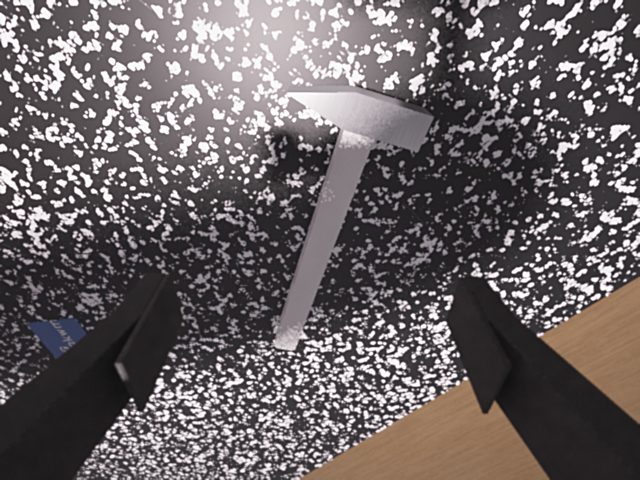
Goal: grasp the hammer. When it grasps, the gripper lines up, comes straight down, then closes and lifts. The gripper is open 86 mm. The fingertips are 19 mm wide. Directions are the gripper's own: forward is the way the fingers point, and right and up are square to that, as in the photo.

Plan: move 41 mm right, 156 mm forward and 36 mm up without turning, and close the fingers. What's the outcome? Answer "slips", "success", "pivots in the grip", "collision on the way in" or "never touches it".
collision on the way in

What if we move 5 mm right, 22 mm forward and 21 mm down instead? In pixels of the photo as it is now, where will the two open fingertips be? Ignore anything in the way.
[221, 297] and [435, 299]

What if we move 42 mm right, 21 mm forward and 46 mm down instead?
[311, 343] and [507, 345]

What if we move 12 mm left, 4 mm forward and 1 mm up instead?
[144, 285] and [413, 288]

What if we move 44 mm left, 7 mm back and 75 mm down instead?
[102, 442] and [310, 442]

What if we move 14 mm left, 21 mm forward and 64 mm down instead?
[192, 366] and [376, 368]

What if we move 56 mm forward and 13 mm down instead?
[223, 234] and [407, 236]

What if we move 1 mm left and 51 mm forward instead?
[216, 215] and [413, 217]
